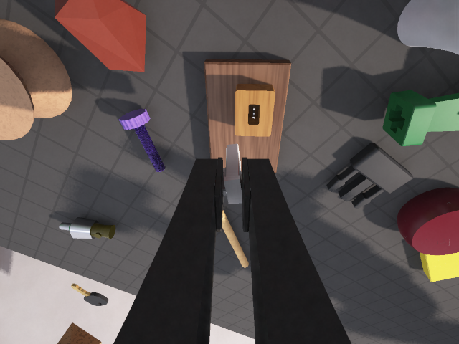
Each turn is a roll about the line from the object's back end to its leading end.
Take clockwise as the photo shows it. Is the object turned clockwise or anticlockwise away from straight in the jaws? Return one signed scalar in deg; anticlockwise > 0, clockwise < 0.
+8
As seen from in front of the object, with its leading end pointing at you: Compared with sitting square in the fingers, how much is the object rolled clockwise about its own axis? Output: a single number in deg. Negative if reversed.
+8
